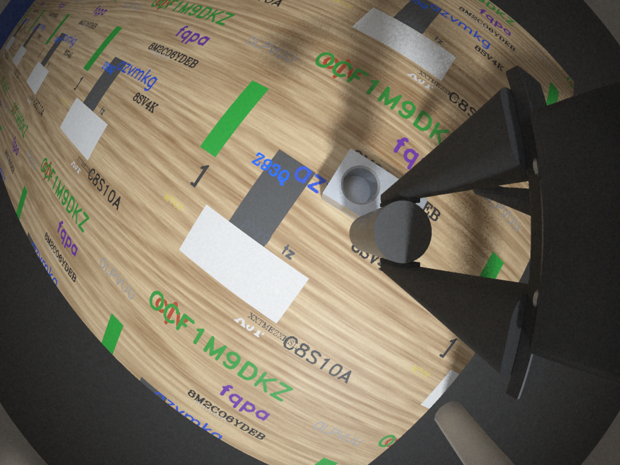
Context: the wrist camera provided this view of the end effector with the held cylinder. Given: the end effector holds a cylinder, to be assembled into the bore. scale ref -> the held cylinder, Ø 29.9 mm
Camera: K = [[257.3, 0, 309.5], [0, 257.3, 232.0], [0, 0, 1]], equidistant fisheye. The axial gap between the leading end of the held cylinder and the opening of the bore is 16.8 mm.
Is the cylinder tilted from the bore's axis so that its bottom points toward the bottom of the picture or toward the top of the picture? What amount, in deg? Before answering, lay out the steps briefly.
Bottom at (367, 233)
50 mm back along its center line: (383, 232)
If it were straight, that would be at (383, 233)
The difference has a component of 1.1 px toward the top of the picture
At about 1.63 px/mm, that's 1.1 / 1.63 = 0.7 mm
Its top leans asin(0.7 / 50) = 1° that way, so its bottom points toward the bottom of the picture
Answer: 1° down
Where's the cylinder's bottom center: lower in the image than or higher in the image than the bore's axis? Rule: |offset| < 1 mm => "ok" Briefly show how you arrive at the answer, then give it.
Bottom at (367, 233), bore at (360, 184)
Gap along the axis ≈ 16.8 mm
Pushed straight in, it lands at (363, 233)
Its miss has a component of 48.9 px toward the bottom of the picture
Scale that way ≈ 1.14 px/mm
Offset = 48.9 / 1.14 = 42.9 mm
Answer: Lower
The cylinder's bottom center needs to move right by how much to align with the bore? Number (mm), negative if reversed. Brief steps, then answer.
Bottom at (367, 233), bore at (360, 184)
Gap along the axis ≈ 16.8 mm
Pushed straight in, it lands at (363, 233)
Its miss has a component of 2.1 px right
Scale that way ≈ 1.12 px/mm
Offset = 2.1 / 1.12 = 1.9 mm
Answer: -1.9
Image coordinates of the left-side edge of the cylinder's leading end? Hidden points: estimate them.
(349, 233)
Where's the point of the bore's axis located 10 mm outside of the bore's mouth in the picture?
(362, 182)
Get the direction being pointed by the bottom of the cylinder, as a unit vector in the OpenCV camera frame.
[0.02, 0.01, 1.00]
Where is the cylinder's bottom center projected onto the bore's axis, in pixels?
(364, 181)
